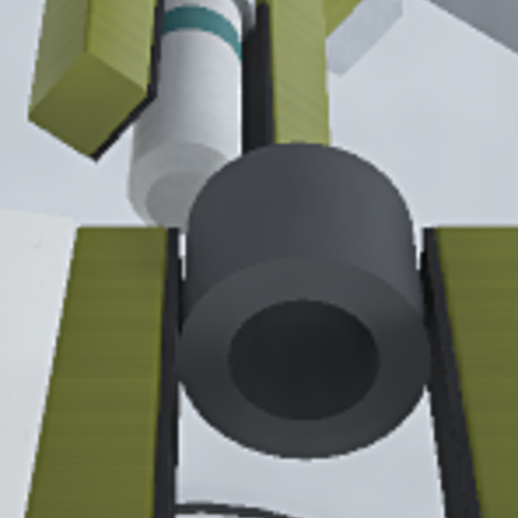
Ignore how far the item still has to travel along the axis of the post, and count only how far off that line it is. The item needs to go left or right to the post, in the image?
Left
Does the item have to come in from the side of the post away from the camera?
No
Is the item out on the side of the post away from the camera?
No
